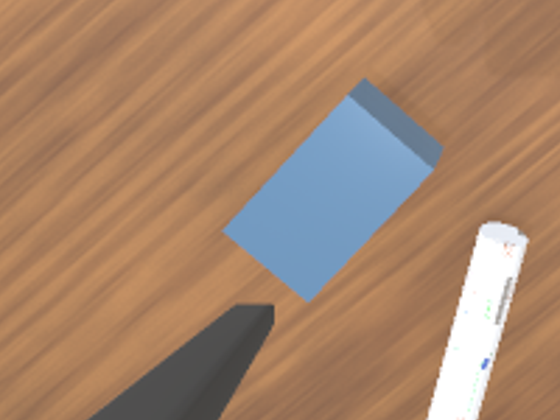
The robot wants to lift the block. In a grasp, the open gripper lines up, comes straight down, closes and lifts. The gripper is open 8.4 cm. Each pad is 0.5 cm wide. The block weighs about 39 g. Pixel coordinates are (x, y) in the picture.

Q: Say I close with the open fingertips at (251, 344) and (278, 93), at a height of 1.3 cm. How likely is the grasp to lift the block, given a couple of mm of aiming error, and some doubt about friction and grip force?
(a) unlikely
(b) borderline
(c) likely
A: a
